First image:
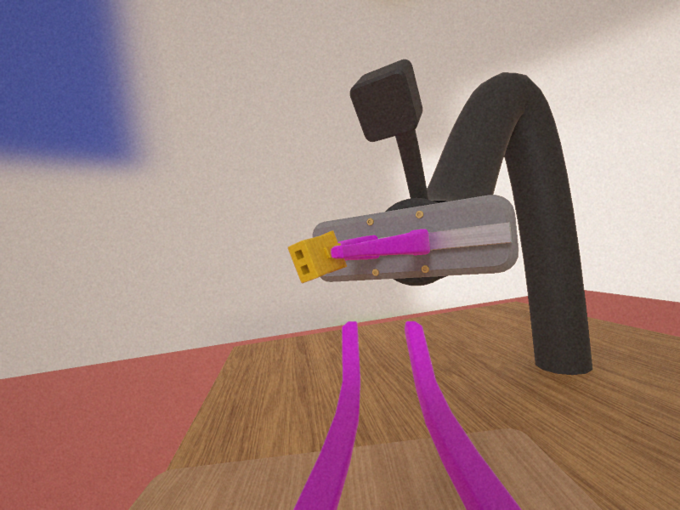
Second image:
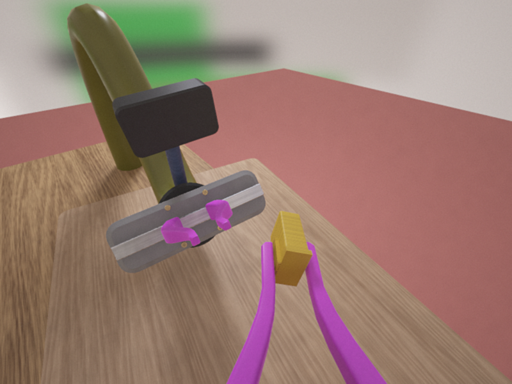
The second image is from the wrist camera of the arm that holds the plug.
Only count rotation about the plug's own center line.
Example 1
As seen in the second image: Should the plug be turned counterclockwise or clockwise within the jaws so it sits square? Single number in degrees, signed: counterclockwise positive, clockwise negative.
13.7
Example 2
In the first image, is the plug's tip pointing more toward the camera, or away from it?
Toward
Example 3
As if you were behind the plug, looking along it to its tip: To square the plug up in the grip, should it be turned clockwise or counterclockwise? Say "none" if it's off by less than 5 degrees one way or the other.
Counterclockwise
